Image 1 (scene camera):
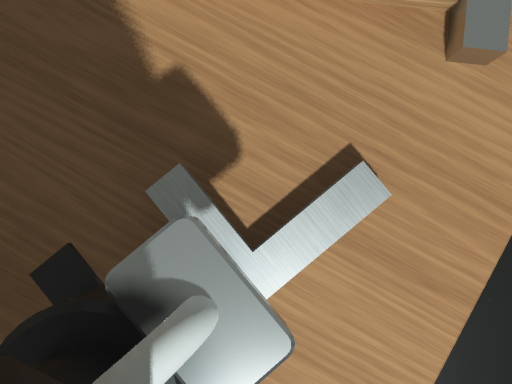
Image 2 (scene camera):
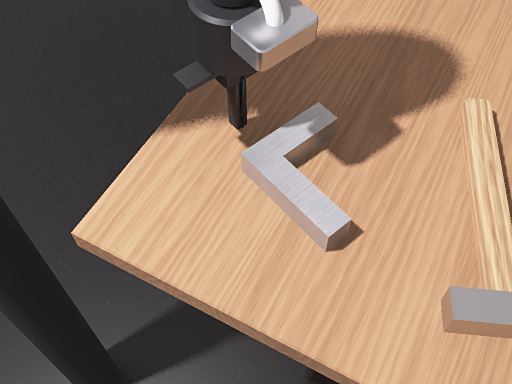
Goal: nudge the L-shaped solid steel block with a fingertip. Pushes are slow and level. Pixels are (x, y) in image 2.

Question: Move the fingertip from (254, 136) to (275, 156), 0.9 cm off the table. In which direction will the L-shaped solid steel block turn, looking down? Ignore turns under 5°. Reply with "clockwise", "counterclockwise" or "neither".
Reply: neither
